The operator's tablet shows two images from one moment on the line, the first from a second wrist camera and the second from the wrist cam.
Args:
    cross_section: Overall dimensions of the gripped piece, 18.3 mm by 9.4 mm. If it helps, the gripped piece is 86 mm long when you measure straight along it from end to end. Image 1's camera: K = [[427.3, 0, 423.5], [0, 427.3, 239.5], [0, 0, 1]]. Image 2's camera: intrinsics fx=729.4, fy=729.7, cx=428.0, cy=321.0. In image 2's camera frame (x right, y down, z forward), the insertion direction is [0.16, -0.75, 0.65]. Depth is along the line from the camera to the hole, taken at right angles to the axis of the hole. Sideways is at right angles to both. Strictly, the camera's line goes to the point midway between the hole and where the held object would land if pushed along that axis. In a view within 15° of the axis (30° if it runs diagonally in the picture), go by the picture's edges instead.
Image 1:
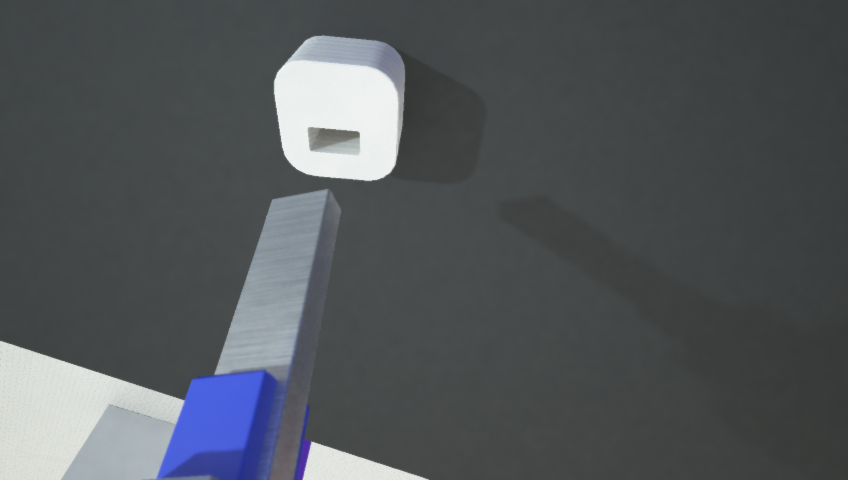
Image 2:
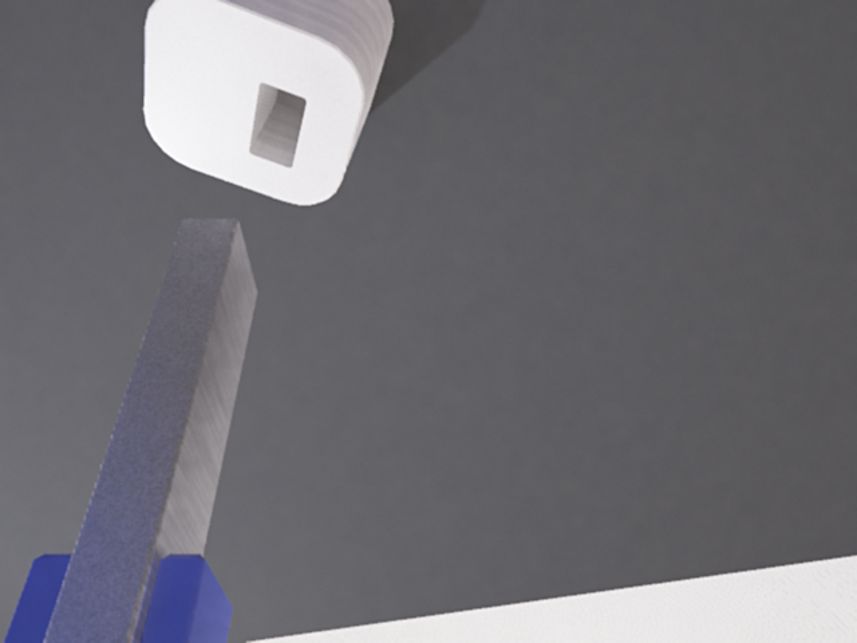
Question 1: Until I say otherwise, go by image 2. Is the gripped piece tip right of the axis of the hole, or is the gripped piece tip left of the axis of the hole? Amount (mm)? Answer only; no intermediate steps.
1.8 mm right

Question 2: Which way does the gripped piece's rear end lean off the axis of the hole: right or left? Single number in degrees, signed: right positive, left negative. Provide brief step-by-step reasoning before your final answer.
Tip at (222, 254)
50 mm back along its center line: (151, 525)
If it were straight, that would be at (88, 520)
The difference has a component of 57.8 px right
At about 8.03 px/mm, that's 57.8 / 8.03 = 7.2 mm
Its rear end leans asin(7.2 / 50) = 8° that way, so its tip points left
Answer: 8

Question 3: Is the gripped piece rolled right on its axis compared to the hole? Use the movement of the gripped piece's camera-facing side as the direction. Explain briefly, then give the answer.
Across its tip, its midline runs from (200, 254) to (244, 254)
Matched to the hole, that would run from (200, 249) to (245, 259)
So it's rolled about 18° left
Answer: no
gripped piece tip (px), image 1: (307, 202)
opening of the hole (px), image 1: (334, 141)
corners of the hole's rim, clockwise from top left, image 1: (307, 126), (359, 131), (360, 155), (309, 151)
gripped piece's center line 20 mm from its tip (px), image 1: (294, 255)
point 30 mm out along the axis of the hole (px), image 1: (315, 187)
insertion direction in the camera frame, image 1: [0.04, -0.64, 0.76]
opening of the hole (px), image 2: (276, 127)
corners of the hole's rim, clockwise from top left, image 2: (259, 80), (307, 99), (292, 169), (248, 153)
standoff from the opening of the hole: 36.1 mm
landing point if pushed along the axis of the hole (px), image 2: (283, 133)
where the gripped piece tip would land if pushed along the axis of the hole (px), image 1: (332, 145)
